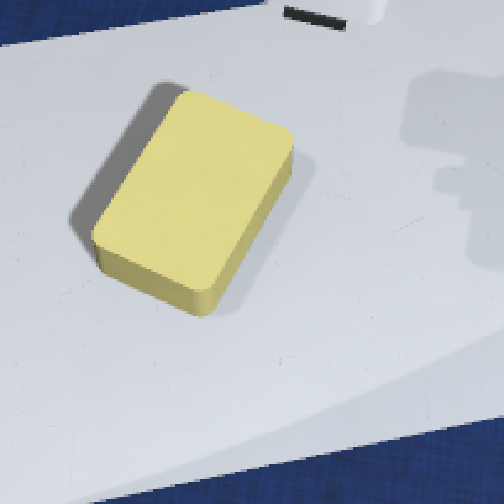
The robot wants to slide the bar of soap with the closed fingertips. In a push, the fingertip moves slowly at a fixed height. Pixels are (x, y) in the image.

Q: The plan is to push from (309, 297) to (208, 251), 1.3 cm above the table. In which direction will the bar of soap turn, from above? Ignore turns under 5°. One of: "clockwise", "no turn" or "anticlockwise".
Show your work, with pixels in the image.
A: In the image, it goes mostly left.
The center of mass is at (196, 201).
The push's line passes below the center of mass.
Pushing left, below the center of mass, turns it clockwise.
Answer: clockwise
